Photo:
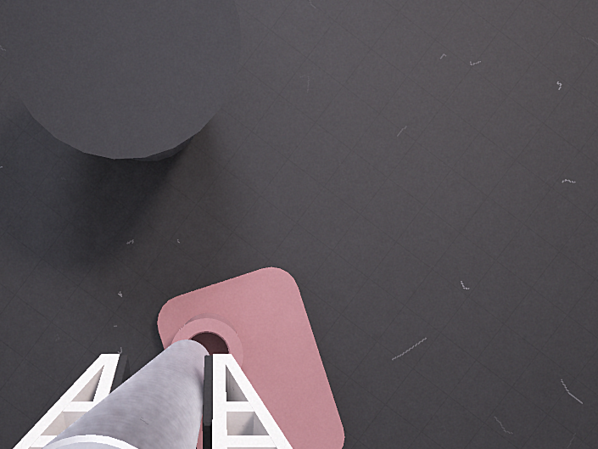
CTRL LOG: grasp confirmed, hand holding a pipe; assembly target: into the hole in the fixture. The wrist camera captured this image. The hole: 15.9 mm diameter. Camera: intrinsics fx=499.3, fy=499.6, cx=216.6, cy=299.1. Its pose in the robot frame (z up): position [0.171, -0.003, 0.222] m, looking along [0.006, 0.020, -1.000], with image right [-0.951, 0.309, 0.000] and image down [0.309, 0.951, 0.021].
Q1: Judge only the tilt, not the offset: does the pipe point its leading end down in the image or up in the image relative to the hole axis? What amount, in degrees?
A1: 2° down
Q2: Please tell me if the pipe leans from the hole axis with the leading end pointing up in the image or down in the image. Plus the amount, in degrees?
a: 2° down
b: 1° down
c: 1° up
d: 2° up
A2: a
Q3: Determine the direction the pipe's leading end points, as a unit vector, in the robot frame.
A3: [0.00, 0.03, -1.00]
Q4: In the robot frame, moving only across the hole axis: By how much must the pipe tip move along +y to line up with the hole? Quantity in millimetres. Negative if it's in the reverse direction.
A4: 1.3
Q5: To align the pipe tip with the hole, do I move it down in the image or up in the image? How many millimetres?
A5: 0.6 mm up
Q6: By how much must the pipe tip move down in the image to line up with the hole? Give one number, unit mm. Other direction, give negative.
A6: -0.6
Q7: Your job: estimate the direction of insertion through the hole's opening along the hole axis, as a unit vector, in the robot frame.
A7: [0.00, 0.00, -1.00]
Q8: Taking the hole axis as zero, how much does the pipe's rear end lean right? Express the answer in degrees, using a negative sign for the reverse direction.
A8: -1
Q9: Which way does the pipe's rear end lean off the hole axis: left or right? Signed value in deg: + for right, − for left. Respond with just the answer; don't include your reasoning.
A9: -1
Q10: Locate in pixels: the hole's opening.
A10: (206, 355)
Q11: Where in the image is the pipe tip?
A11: (186, 364)
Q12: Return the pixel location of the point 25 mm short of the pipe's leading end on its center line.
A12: (179, 376)
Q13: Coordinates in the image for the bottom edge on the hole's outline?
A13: (206, 377)
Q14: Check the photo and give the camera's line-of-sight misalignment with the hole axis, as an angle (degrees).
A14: 8
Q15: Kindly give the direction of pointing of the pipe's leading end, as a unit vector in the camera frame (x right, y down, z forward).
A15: [0.01, 0.01, 1.00]
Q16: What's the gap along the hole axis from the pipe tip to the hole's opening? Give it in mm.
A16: Hard to tell from nearly end-on: roughly 10 to 29 mm. A side view would help.
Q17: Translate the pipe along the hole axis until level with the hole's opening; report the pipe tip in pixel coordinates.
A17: (189, 356)
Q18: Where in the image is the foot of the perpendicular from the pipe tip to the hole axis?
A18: (205, 362)
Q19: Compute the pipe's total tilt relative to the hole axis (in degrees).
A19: 2
